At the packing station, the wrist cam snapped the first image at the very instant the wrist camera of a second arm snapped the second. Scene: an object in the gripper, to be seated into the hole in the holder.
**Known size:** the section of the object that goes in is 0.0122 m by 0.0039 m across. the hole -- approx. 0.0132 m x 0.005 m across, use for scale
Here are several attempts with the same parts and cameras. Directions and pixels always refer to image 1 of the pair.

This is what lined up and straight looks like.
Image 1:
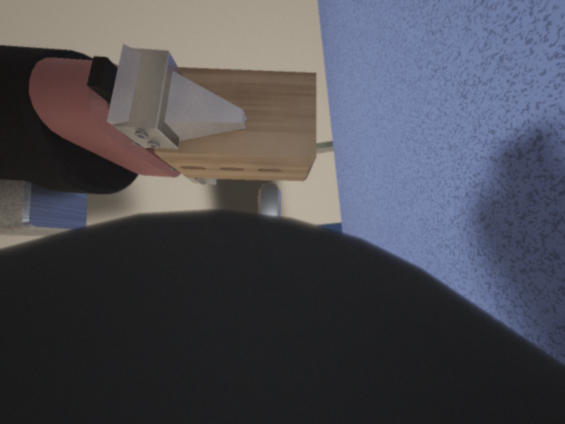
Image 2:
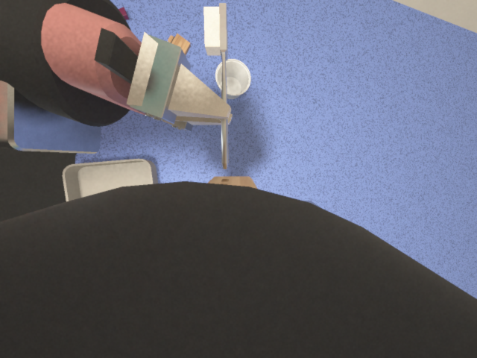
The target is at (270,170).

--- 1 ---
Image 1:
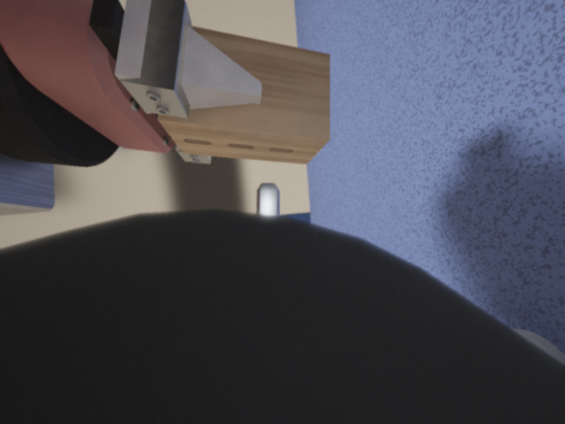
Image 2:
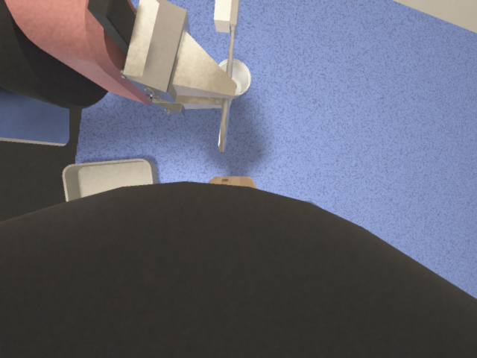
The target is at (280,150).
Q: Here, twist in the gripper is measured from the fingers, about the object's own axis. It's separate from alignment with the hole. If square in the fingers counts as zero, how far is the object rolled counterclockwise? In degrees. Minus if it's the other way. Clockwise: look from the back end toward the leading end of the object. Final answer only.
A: -11
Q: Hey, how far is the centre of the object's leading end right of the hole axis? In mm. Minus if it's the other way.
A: -6.1
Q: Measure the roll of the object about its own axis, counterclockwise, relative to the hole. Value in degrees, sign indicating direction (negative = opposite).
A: -1
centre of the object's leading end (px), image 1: (268,183)
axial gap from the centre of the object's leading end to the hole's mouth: 18.9 mm

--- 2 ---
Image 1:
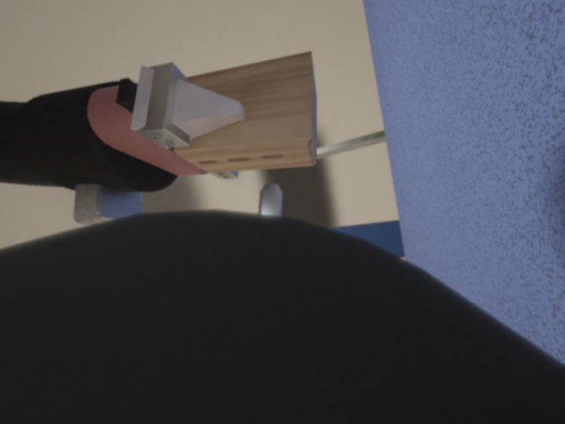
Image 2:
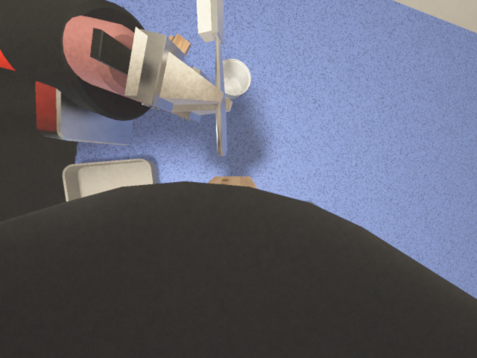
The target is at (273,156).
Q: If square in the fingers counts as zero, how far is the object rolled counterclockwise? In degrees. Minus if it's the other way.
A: 0
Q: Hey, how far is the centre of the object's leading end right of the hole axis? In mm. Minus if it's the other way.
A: -0.5
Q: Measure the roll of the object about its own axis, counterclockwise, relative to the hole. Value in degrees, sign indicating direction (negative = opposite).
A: -15
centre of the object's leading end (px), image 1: (271,184)
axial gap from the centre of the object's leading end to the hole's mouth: 16.6 mm

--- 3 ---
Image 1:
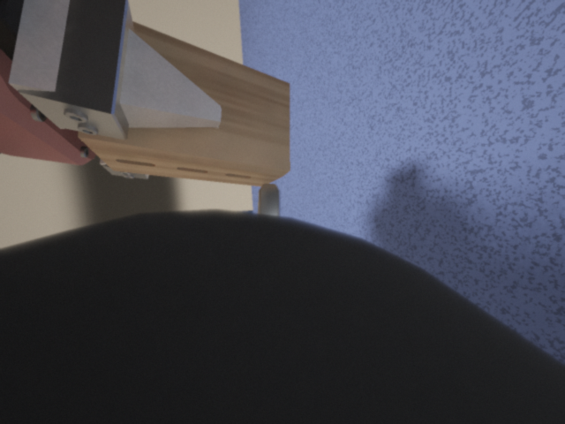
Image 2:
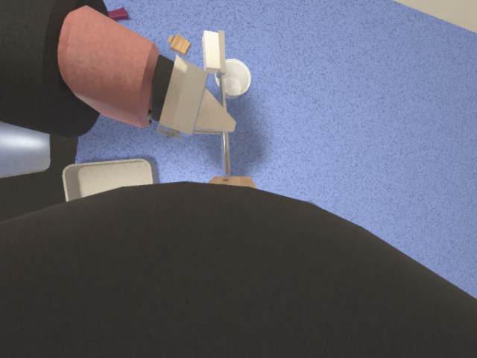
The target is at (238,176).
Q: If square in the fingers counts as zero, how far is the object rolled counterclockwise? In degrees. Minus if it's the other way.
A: -6
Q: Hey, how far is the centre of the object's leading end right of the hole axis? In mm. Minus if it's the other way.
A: 16.4
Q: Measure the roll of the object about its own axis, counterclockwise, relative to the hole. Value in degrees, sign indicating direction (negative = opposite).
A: 20
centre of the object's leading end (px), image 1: (270,184)
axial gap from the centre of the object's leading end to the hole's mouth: 2.4 mm

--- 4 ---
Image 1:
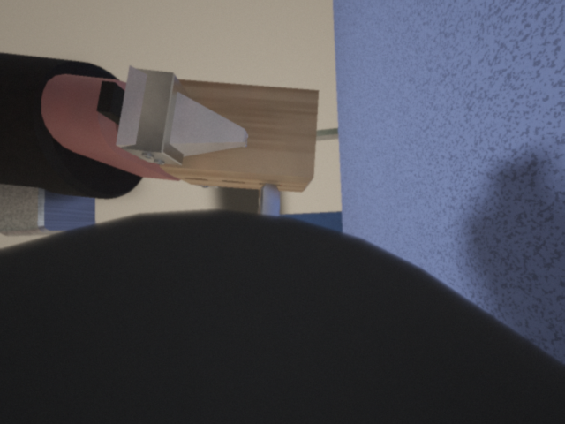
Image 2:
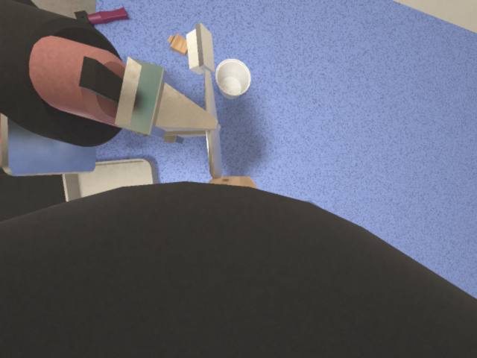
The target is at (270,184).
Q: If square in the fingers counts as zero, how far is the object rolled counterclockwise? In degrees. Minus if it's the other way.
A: -30
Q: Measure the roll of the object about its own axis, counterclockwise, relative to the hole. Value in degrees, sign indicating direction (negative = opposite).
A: -30
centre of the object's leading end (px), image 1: (270,184)
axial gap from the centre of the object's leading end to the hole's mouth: 1.1 mm
